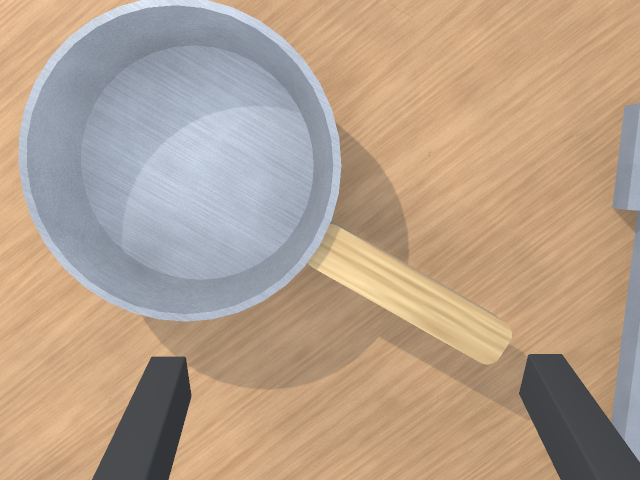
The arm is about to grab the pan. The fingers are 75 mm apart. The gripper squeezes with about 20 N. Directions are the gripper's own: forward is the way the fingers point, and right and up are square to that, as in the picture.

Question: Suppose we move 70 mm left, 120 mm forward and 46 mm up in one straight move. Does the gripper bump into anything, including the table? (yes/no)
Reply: no

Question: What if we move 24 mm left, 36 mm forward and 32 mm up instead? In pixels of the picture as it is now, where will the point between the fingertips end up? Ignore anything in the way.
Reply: [255, 184]

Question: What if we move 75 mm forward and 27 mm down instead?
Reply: [338, 292]

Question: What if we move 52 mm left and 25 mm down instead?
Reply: [141, 457]
